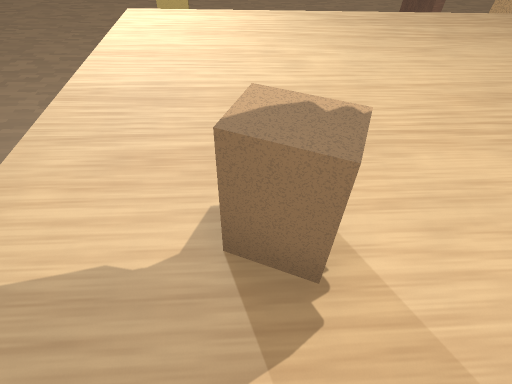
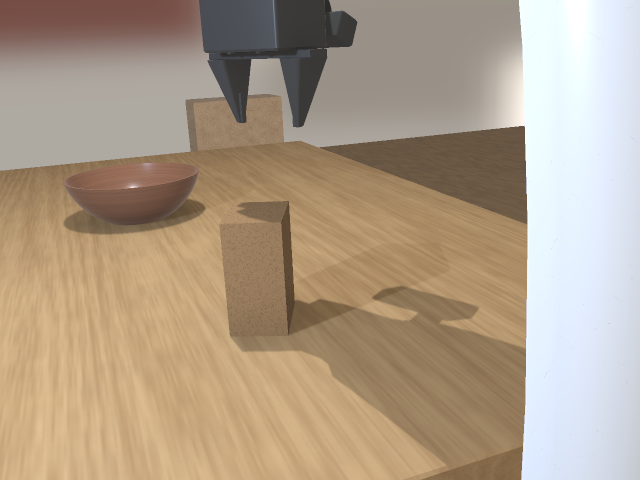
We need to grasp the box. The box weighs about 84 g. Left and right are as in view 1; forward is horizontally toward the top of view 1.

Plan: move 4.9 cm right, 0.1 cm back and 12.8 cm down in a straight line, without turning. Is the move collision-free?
No.
